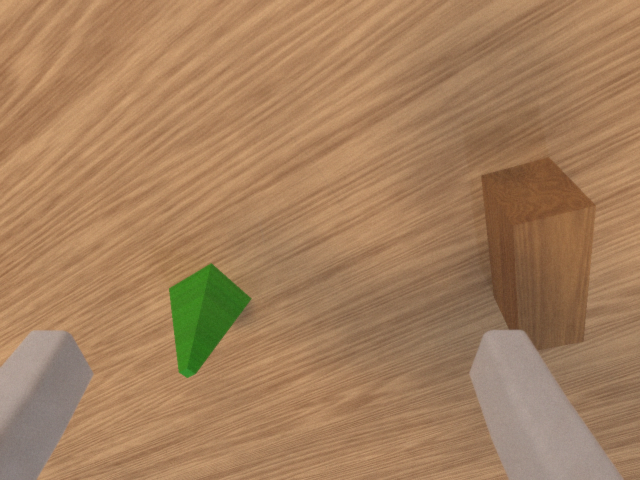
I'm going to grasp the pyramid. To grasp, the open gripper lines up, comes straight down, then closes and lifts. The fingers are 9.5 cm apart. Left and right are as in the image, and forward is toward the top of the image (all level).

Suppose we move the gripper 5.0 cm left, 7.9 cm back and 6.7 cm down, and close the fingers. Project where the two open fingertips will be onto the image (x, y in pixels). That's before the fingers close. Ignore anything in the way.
(99, 341) and (294, 341)

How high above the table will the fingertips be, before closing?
3.6 cm

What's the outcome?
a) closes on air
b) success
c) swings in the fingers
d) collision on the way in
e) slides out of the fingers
b
